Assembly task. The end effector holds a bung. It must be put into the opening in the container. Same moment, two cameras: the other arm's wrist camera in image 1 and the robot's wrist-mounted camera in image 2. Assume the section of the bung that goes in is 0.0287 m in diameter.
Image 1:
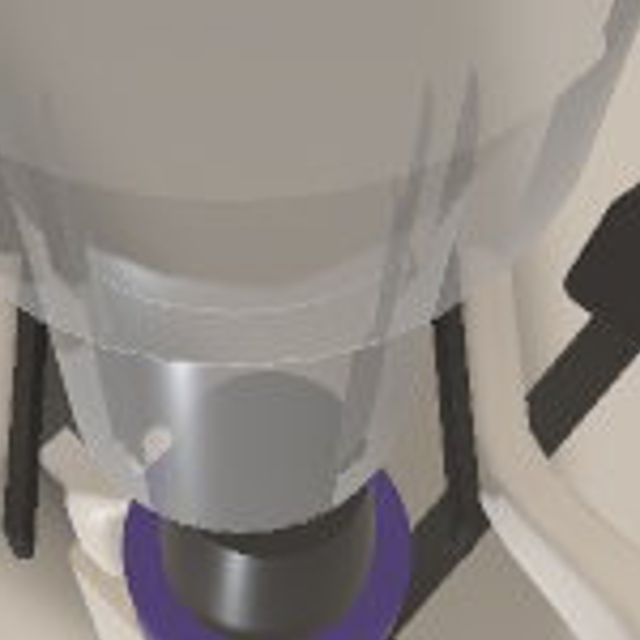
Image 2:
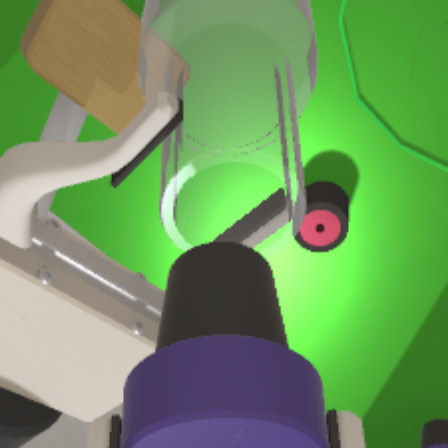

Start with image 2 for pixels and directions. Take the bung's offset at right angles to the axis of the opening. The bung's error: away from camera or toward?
Toward the camera.
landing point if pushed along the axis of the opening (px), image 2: (219, 209)
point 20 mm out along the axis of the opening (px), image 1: (240, 443)
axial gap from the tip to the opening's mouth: 23 mm
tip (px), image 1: (269, 461)
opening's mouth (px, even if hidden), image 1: (239, 370)
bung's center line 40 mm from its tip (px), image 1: (265, 563)
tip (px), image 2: (220, 281)
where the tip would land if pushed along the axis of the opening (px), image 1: (272, 381)
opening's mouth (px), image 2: (232, 213)
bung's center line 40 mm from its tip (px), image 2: (223, 437)
